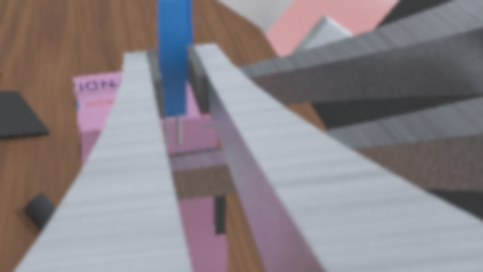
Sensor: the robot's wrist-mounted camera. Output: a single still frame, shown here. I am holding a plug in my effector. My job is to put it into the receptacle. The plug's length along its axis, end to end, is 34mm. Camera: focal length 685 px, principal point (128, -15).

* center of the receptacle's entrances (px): (119, 84)
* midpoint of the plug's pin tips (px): (172, 143)
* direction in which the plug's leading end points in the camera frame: [0.02, 0.99, 0.13]
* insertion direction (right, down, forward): [0.06, 0.93, 0.37]
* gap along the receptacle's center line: 0 mm
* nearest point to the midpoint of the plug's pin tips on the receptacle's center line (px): (118, 82)
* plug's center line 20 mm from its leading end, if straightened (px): (169, 65)
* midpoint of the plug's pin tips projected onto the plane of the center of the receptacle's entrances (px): (172, 145)
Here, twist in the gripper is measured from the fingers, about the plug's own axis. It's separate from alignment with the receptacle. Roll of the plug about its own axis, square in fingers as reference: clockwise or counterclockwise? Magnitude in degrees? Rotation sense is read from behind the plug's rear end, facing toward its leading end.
Unclear from this view: probably between 23 degrees clockwise and 42 degrees counterclockwise. A closer look or another angle would help.
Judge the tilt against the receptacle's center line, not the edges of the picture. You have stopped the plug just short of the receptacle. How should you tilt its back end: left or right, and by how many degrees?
Left, 2°
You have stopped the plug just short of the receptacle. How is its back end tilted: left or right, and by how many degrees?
Right, 2°
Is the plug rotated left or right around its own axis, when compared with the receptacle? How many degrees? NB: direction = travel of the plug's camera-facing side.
Unclear from this view: somewhere between 28 degrees left and 37 degrees right. I'd look again from closer, or from another side.
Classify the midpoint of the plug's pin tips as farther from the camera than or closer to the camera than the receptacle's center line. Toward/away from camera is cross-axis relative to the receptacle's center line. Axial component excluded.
closer
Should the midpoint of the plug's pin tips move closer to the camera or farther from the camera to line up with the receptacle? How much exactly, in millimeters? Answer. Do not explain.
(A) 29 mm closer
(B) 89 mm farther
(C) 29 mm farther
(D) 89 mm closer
C
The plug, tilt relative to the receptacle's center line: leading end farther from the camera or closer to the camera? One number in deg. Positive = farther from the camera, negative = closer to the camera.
-15
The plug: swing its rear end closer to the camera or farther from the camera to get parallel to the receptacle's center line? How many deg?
15 degrees closer
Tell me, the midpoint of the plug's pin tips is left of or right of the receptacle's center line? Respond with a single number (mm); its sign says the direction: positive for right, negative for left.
+12
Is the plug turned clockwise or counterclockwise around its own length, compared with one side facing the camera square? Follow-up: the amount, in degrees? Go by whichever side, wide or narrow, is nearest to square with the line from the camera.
Unclear from this view: probably between 5 degrees clockwise and 60 degrees counterclockwise. I'd look again from closer, or from another side.
